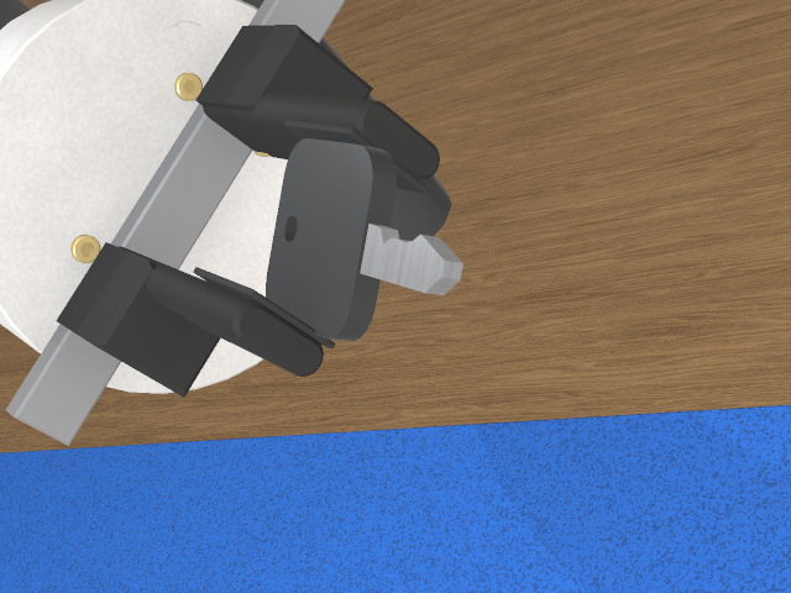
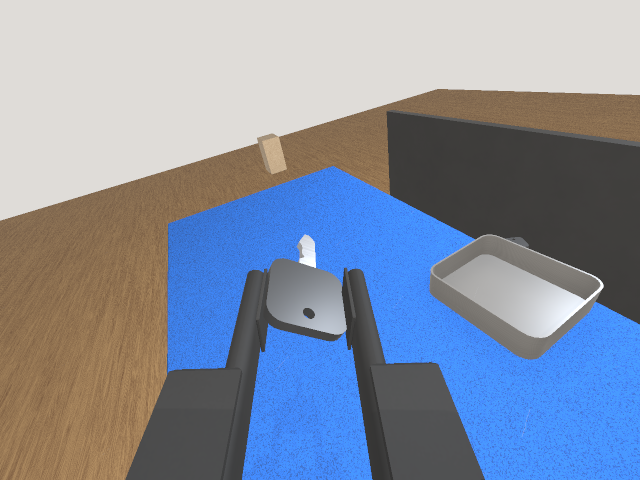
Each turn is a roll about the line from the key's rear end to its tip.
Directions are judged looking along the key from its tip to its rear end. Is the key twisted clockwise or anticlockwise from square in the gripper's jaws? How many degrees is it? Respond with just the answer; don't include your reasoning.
24° anticlockwise

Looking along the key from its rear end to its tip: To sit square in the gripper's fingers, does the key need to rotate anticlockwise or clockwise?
anticlockwise

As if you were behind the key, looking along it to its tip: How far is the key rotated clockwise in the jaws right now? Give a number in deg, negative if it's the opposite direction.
24

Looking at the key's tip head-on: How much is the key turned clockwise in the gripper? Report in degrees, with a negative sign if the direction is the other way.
-24
